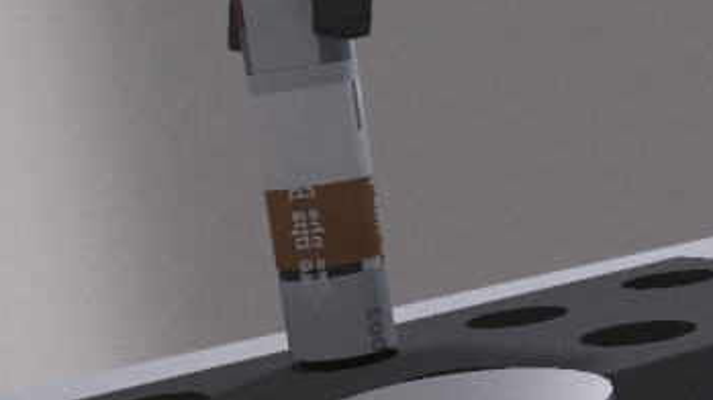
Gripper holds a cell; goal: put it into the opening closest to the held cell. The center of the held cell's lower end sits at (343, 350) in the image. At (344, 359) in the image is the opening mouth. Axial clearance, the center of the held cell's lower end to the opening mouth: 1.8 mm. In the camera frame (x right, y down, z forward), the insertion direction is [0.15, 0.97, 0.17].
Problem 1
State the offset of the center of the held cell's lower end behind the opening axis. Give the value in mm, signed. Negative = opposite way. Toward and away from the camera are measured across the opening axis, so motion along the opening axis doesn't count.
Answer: 0.1
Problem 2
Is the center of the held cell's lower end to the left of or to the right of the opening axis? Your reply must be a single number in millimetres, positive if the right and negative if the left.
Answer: 0.1
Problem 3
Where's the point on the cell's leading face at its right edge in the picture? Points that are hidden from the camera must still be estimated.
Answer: (396, 342)
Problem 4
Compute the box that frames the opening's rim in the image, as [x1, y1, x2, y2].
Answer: [290, 346, 398, 372]
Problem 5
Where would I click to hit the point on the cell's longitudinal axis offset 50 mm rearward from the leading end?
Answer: (304, 92)
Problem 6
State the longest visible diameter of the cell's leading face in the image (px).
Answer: 108 px
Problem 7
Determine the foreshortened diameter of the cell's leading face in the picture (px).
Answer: 19 px
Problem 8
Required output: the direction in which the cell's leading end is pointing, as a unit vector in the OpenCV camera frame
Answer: [0.15, 0.98, 0.17]
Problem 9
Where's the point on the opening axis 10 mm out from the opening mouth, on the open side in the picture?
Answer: (336, 309)
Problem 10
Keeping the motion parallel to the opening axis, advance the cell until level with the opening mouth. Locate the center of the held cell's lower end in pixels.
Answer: (345, 359)
